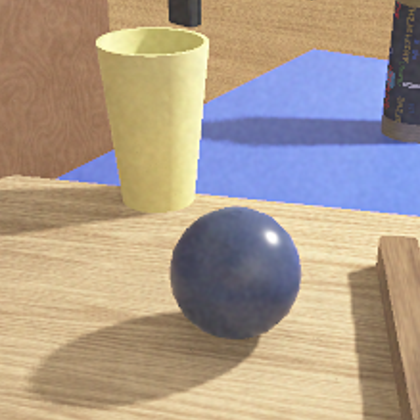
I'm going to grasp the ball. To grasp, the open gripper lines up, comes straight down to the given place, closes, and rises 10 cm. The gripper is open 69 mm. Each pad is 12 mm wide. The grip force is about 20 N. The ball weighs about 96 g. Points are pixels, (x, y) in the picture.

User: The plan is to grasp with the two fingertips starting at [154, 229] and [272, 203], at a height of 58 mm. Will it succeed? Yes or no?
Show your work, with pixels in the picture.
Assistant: Way in: clear.
The fingers overlap it by 6 mm from their tips.
They meet a corner or a slope.
That's too steep for friction to hold.
Answer: No
